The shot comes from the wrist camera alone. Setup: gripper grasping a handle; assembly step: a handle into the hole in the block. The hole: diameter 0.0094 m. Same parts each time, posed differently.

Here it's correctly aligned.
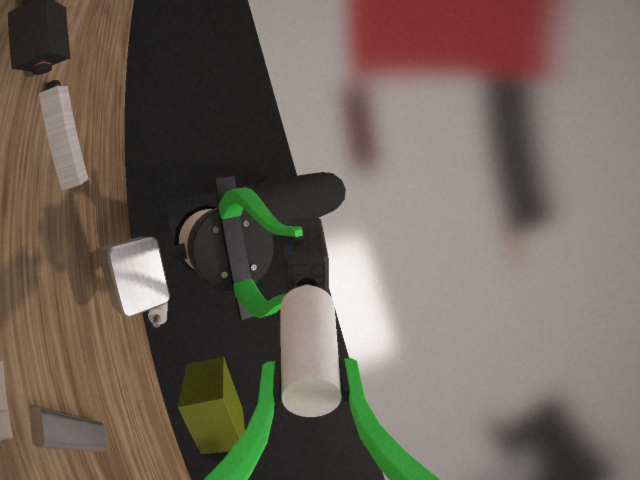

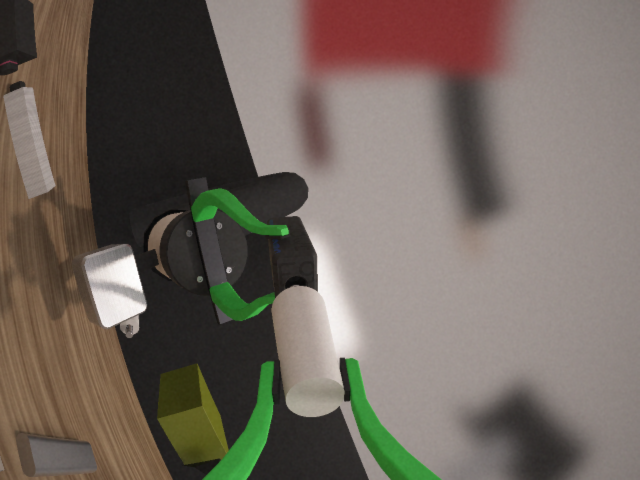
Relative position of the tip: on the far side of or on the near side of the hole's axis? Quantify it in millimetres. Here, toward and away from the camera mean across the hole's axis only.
far side, 1 mm
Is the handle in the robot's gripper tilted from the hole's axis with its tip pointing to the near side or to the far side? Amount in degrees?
0 degrees
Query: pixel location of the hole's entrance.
(296,286)
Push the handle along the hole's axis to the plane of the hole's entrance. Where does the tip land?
(294,289)
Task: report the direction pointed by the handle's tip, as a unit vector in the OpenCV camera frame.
[-0.15, -0.35, 0.93]

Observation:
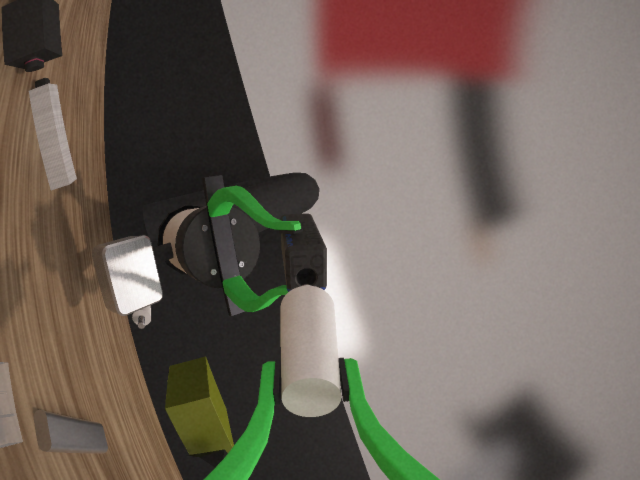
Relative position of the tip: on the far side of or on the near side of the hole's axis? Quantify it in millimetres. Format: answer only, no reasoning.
near side, 1 mm
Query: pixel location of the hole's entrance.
(306,278)
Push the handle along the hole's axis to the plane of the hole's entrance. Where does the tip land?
(303,277)
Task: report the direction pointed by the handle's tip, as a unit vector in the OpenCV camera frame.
[-0.05, -0.35, 0.93]
